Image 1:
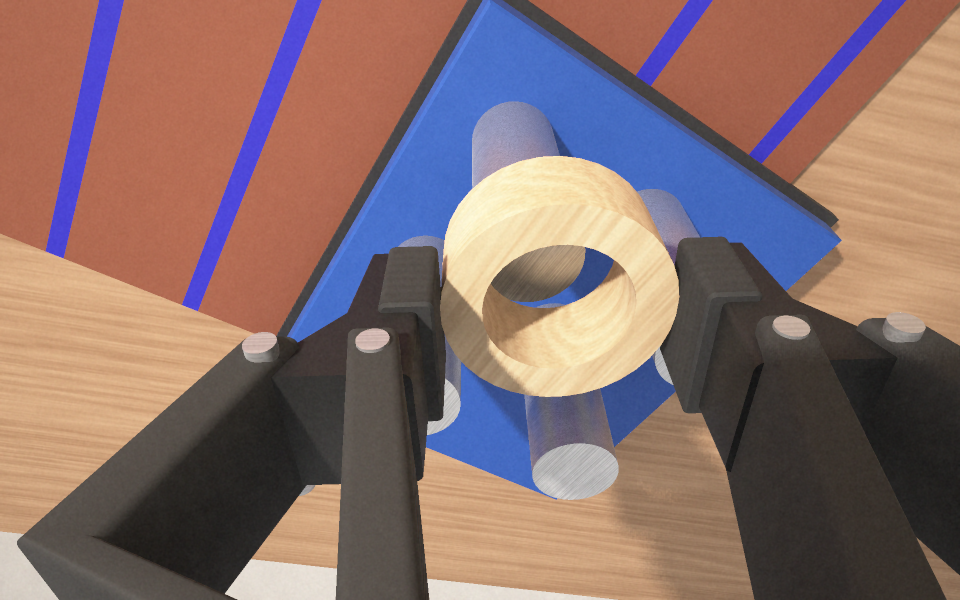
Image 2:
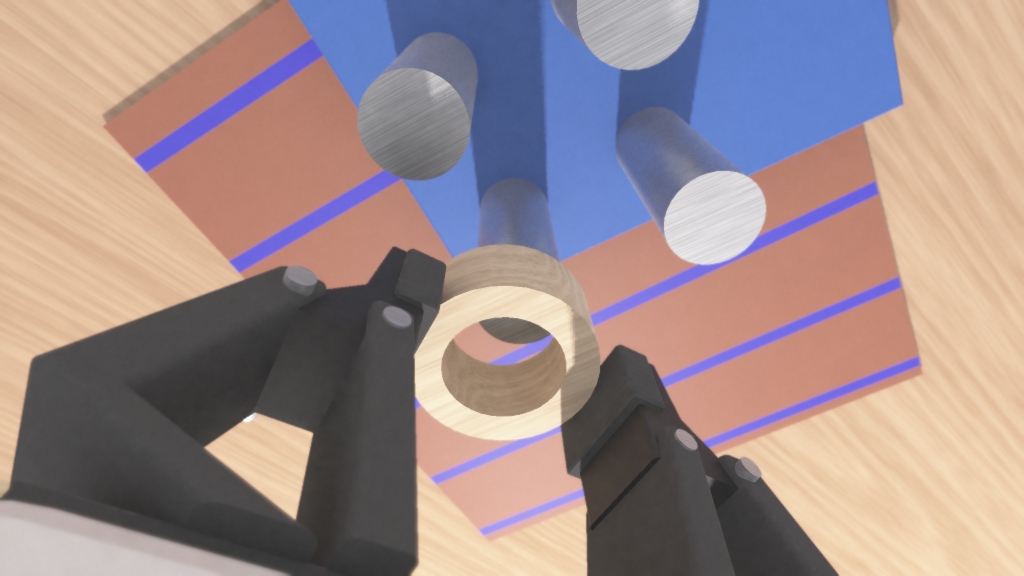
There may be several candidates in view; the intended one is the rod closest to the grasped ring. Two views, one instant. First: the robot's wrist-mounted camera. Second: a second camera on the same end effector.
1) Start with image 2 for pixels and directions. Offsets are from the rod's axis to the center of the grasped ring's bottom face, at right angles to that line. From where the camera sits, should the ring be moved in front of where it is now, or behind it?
in front
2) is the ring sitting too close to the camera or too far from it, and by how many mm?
too far from the camera, 1 mm
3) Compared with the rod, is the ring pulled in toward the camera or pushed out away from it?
Pushed out
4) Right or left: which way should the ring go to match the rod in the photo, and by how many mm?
Right, 5 mm
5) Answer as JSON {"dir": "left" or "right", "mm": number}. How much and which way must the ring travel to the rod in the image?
{"dir": "right", "mm": 5}
